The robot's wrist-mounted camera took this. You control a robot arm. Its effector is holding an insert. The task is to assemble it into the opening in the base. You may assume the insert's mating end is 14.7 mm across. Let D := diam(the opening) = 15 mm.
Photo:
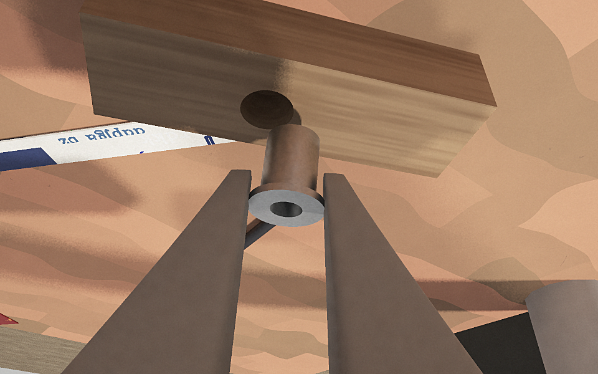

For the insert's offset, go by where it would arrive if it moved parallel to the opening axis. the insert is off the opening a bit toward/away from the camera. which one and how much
away, 3.4 mm
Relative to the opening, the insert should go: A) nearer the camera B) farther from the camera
A
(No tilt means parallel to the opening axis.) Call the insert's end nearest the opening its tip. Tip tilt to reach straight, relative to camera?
6° away from the camera.
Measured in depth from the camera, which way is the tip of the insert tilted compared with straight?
Toward the camera
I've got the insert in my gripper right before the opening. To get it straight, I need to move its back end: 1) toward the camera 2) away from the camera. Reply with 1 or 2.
1
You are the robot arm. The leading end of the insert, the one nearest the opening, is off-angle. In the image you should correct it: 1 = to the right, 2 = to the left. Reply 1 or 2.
2
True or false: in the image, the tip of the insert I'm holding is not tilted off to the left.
True
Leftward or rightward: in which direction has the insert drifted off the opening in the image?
Rightward
